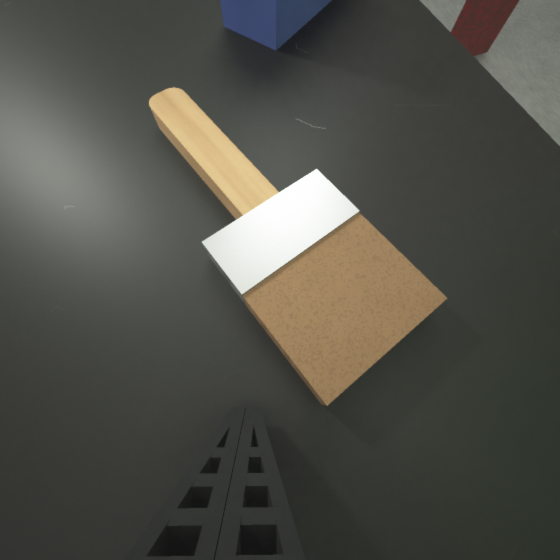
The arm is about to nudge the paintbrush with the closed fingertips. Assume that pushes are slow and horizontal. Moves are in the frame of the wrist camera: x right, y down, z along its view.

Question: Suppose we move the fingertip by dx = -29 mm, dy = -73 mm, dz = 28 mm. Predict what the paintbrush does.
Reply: It slides along with almost no turn.
